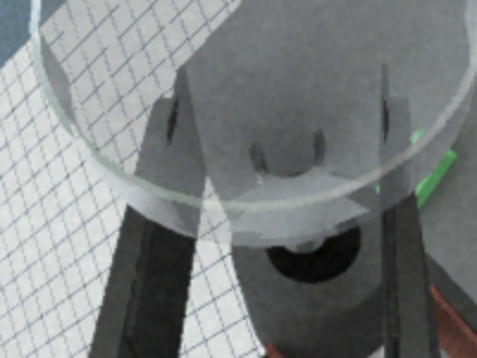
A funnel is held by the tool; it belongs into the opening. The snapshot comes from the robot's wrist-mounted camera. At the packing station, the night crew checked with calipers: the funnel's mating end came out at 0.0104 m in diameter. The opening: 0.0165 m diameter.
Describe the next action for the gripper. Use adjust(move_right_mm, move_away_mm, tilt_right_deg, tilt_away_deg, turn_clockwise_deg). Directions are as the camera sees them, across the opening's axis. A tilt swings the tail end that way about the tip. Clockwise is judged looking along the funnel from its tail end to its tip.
adjust(1.5, -1.7, 0, 11, 0)
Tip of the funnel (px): (302, 229)
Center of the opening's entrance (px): (313, 239)
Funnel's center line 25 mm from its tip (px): (292, 173)
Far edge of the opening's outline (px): (306, 198)
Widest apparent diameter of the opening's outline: 97 px
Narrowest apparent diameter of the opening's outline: 85 px
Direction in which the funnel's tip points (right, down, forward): [0.02, 0.46, 0.89]
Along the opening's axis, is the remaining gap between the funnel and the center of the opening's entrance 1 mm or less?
Yes
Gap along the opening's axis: 0.9 mm
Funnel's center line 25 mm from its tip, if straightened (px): (288, 146)
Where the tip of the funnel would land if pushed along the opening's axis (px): (302, 232)
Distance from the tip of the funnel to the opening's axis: 2.3 mm
